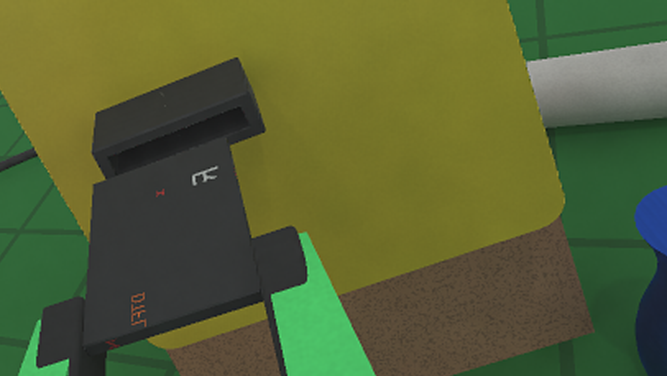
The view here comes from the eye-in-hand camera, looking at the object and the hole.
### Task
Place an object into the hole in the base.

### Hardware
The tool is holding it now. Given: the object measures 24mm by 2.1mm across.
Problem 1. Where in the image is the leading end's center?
(160, 164)

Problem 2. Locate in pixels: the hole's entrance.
(177, 142)

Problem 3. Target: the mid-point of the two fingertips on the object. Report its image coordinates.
(175, 288)

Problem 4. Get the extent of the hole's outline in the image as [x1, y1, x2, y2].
[107, 107, 249, 176]

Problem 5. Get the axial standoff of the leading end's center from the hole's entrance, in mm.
10.4 mm

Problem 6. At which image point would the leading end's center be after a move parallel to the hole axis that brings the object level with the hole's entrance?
(158, 130)

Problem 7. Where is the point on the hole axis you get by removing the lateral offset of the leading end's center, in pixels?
(181, 177)

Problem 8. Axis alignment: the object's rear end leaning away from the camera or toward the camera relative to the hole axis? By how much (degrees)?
away, 2°

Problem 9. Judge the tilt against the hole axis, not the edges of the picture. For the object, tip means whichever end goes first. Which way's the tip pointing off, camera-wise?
Toward the camera.

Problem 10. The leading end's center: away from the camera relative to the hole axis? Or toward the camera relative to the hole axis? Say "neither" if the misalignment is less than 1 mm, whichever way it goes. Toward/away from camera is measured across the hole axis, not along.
toward

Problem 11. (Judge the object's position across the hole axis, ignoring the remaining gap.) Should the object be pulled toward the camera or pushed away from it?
pushed

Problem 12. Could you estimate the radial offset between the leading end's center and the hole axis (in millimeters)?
4.3 mm
